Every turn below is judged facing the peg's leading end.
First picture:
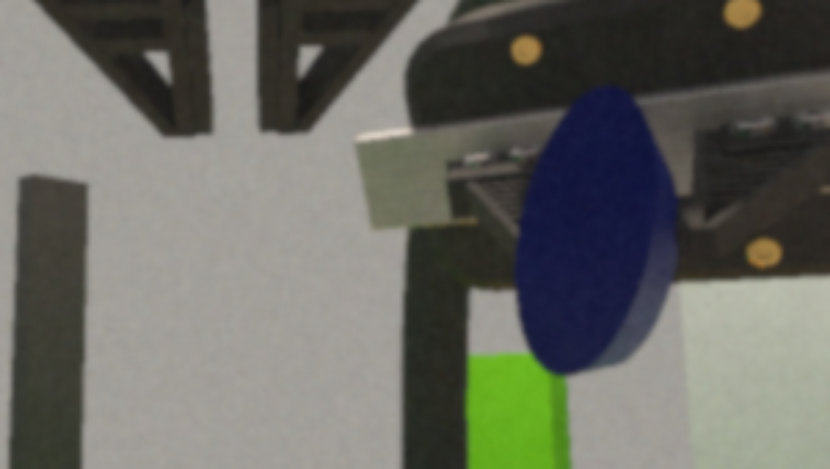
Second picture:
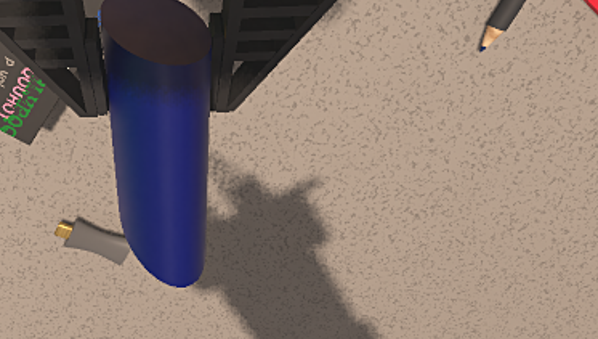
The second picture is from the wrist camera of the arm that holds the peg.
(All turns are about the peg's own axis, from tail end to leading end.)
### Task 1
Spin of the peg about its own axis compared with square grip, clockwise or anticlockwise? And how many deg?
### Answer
clockwise, 14 degrees

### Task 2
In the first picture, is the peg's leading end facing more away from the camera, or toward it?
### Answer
toward

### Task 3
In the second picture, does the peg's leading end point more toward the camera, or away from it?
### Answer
away

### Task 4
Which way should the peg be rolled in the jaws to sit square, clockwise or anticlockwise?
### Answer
anticlockwise
